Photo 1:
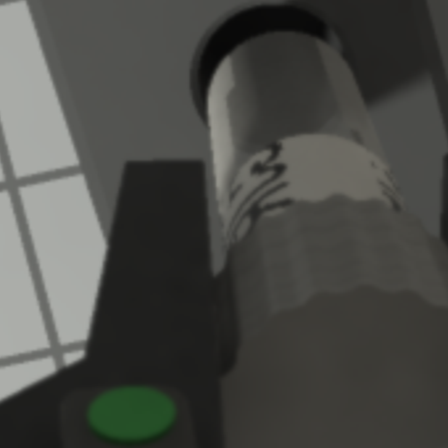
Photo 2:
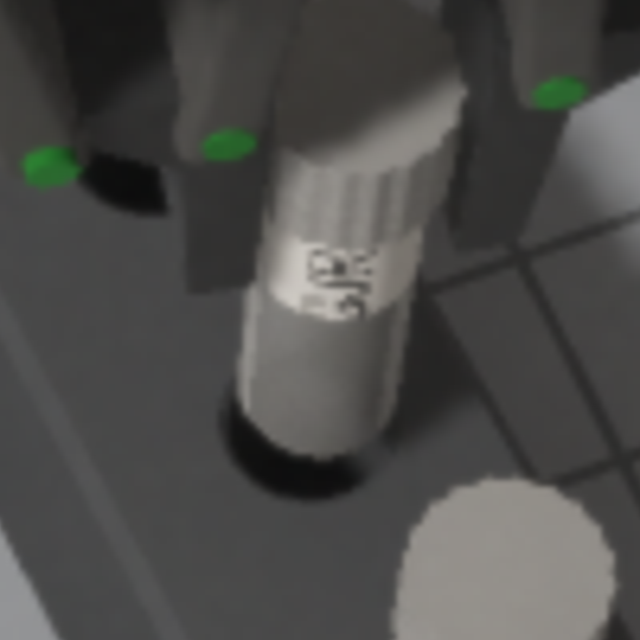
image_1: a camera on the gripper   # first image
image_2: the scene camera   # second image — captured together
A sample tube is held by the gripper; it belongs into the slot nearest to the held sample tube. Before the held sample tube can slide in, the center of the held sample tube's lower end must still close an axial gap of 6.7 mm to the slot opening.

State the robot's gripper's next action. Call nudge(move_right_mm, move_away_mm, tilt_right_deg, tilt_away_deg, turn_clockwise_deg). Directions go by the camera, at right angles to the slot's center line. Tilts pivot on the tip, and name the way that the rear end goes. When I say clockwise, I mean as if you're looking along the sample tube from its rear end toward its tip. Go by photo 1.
nudge(-0.4, -0.1, 0, 0, 0)
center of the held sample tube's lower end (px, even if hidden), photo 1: (282, 99)
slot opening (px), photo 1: (273, 78)
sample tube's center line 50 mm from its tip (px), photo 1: (343, 346)
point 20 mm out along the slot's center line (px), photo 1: (290, 148)
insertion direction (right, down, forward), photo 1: [-0.02, -0.23, 0.97]
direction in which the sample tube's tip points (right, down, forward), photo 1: [-0.02, -0.23, 0.97]
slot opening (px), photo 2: (309, 421)
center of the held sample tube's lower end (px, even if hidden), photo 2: (317, 390)
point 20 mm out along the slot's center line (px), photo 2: (321, 327)
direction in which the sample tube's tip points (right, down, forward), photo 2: [-0.02, 0.49, 0.87]
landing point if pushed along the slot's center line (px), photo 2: (313, 421)
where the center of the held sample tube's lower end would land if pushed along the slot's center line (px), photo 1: (276, 78)
